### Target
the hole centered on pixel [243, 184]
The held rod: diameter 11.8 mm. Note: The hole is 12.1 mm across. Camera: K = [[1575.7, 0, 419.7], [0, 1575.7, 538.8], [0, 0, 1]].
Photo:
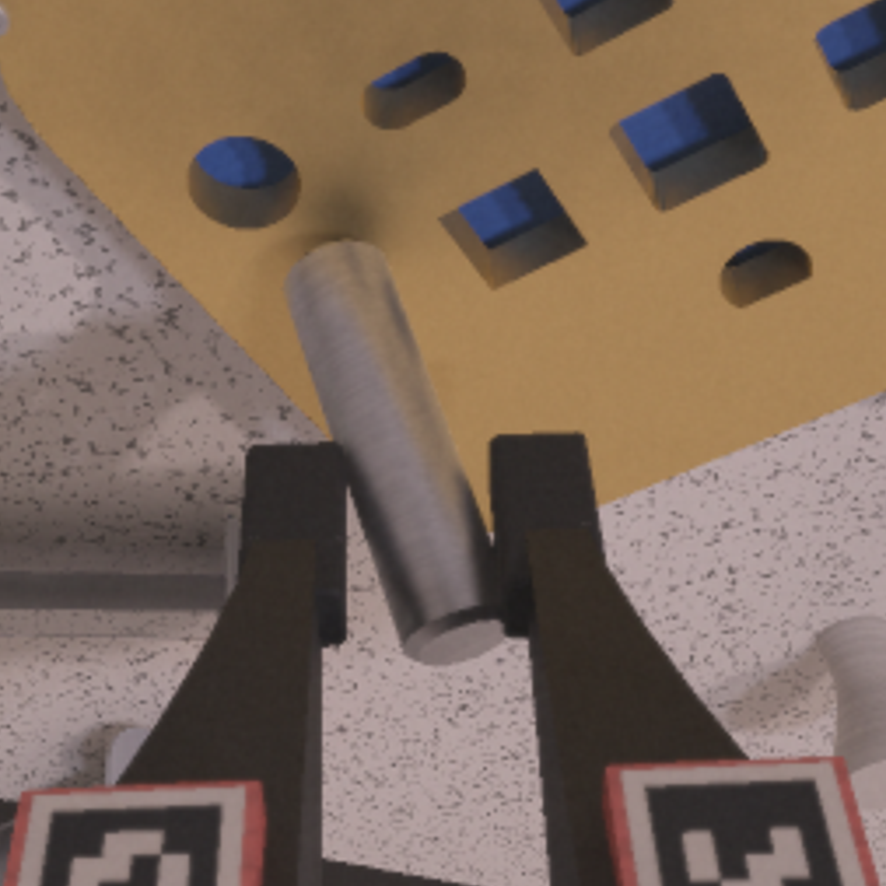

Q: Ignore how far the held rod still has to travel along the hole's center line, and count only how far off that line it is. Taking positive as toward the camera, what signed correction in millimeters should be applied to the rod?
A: +7.5 mm
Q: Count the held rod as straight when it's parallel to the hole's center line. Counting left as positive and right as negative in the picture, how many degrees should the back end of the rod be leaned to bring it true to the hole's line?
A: 17°
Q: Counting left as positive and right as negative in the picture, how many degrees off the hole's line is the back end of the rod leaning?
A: -17°
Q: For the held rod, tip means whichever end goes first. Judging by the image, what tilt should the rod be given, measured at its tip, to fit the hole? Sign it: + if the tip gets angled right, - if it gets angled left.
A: 17°
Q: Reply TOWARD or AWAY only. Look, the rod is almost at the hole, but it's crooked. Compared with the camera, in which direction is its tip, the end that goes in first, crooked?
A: TOWARD
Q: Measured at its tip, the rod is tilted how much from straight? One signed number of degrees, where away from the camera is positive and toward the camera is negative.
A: -13°
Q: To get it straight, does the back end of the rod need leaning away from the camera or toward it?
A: Toward the camera
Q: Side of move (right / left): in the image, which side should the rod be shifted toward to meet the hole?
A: Left
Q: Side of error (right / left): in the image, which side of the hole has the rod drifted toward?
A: Right
